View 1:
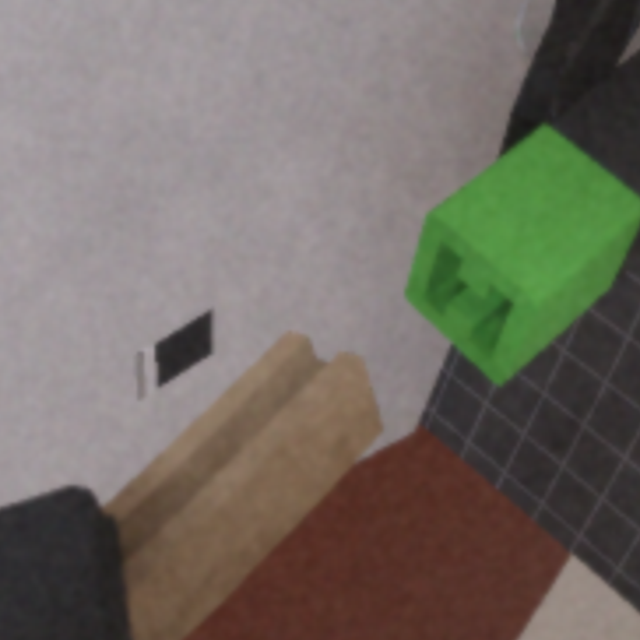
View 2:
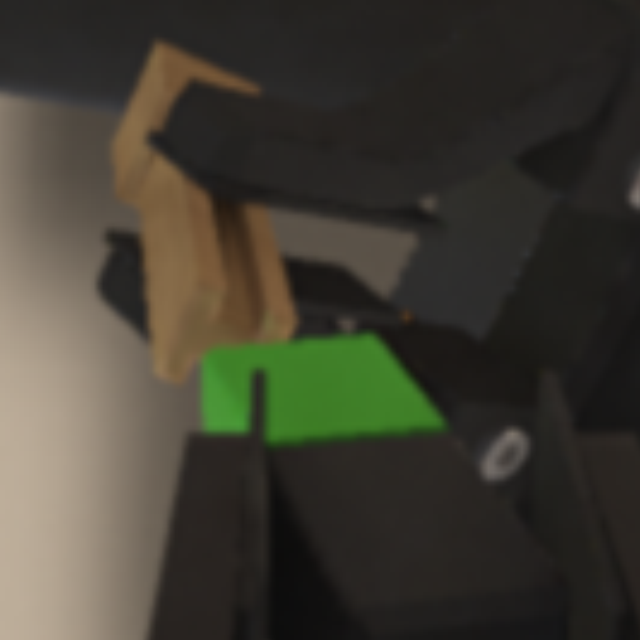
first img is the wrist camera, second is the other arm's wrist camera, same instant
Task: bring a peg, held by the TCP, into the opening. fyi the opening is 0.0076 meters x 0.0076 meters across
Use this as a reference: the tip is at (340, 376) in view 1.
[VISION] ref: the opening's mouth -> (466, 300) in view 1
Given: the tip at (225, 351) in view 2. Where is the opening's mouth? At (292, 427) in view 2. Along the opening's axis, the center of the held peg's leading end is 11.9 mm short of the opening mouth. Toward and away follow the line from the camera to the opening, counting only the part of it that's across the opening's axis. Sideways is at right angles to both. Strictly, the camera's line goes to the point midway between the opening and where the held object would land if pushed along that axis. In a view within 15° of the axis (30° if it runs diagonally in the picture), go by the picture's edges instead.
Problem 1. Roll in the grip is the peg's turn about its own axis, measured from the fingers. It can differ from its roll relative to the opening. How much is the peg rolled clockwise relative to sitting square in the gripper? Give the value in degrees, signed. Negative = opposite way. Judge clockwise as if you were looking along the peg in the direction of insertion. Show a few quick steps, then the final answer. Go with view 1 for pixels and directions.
Across its tip, its midline runs from (309, 363) to (372, 389)
Square in the fingers, that would run from (309, 362) to (372, 389)
So it's rolled about 1° anticlockwise
Final answer: -1

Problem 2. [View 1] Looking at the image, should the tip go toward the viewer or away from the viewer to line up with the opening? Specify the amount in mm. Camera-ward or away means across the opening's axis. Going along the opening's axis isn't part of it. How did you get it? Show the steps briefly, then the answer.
View 1: tip at (340, 376), opening at (466, 300)
View 2: tip at (225, 351), opening at (292, 427)
Let g be the gap along the axis, d the offset away from view 1's camera, and s the offset downward in view 1
s ≈ -1.4 mm
In view 1 it looks 10.7 mm out along the axis: 0.83 g + 0.56 d + 0.01 s = 10.7
In view 2 it looks 6.7 mm out along the axis: 0.44 g + 0.89 d - 0.15 s = 6.7
Solving: g = 12.0 mm, d = 1.4 mm
Final answer: 1.4 mm toward

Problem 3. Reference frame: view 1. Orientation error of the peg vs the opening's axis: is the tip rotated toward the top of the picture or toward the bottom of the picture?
Up

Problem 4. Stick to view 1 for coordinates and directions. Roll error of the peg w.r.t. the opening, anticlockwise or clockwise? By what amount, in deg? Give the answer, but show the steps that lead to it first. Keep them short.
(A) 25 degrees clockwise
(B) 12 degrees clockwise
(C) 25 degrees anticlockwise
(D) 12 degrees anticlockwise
Across its tip, its midline runs from (309, 363) to (372, 389)
Matched to the opening, that would run from (307, 351) to (373, 401)
So it's rolled about 25° anticlockwise
Final answer: C

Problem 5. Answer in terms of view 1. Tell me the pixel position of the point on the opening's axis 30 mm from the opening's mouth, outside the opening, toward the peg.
(162, 531)

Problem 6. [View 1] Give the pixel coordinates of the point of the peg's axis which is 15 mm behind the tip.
(202, 516)

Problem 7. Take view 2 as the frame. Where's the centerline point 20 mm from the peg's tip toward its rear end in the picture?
(208, 249)

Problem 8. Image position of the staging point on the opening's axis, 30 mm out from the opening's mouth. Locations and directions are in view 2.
(200, 277)

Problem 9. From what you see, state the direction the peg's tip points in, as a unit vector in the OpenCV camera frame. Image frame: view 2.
[0.10, 0.51, -0.86]

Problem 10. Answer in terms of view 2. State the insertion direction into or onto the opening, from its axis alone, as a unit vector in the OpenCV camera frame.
[0.23, 0.46, -0.85]

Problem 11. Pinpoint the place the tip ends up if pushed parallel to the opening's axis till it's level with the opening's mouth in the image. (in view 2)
(264, 417)

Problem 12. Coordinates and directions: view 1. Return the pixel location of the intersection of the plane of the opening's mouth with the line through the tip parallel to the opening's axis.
(447, 292)
